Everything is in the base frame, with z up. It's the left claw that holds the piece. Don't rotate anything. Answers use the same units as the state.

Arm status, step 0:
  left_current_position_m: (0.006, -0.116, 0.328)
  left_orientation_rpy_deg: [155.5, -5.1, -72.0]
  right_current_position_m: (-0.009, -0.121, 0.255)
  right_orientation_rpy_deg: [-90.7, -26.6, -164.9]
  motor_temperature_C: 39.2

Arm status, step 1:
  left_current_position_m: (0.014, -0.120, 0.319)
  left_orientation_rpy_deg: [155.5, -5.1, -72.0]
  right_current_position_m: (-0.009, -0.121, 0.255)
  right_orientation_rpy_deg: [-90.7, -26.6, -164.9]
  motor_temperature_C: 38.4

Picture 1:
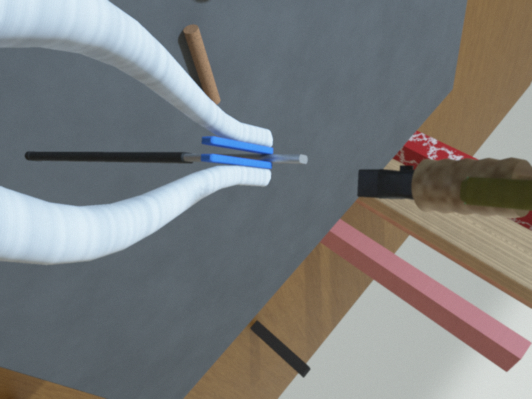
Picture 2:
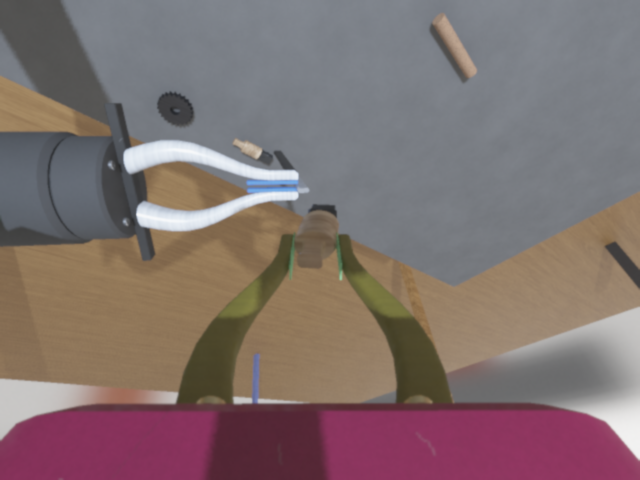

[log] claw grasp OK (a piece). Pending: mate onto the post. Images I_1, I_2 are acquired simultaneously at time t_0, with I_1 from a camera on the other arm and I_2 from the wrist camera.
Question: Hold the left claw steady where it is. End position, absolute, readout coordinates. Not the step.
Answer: (0.014, -0.120, 0.319)
